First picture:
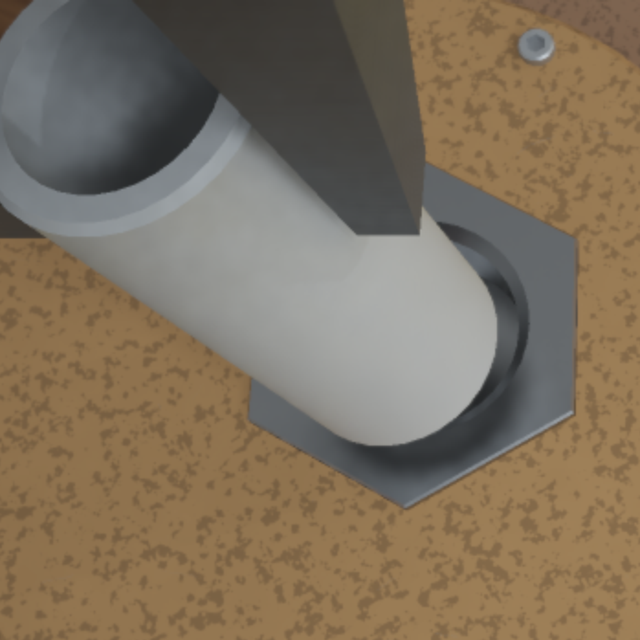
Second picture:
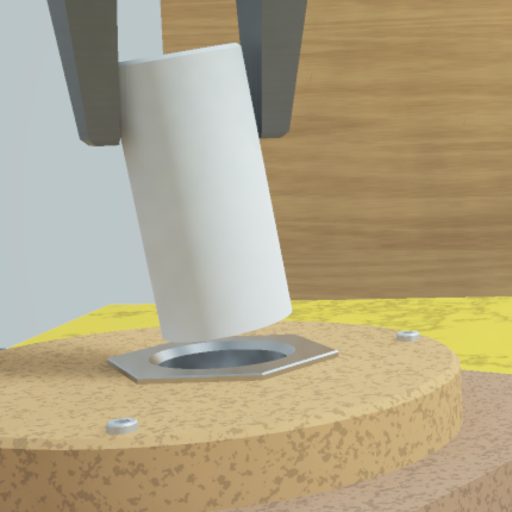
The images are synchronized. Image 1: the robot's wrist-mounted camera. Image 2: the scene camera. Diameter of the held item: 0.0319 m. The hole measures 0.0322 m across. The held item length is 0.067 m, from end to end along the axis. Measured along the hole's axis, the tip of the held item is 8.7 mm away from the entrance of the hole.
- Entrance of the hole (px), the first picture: (413, 326)
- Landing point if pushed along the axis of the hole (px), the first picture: (409, 364)

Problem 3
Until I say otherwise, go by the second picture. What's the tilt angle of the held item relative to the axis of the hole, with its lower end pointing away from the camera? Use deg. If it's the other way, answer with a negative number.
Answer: 2

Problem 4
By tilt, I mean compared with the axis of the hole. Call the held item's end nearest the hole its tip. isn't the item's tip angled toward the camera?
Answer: no
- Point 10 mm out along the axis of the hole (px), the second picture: (220, 314)
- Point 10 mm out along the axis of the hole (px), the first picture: (396, 300)
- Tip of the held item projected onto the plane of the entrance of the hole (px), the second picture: (229, 358)
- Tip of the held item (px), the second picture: (227, 323)

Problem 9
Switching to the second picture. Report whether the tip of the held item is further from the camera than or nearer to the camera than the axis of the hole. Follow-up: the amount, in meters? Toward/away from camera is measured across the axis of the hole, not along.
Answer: Nearer, 0.0061 m
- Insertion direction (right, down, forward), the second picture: [0.03, 1.00, 0.08]
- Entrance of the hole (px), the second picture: (222, 353)
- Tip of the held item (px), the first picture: (394, 343)

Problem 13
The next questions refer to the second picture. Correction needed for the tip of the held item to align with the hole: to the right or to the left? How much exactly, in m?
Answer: Left, 0.0016 m

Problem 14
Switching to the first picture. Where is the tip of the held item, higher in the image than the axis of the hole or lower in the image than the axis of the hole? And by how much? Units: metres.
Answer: Lower, 0.0063 m

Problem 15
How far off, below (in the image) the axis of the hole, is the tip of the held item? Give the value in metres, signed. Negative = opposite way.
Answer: 0.0063
